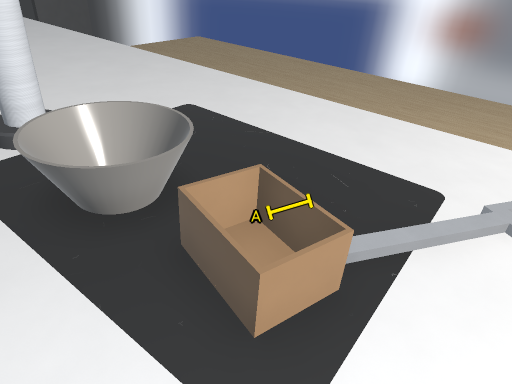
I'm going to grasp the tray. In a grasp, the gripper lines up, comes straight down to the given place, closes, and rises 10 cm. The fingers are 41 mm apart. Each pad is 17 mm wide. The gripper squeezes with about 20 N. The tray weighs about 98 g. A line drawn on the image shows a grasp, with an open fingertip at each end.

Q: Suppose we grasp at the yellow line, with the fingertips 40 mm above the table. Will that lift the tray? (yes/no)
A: yes
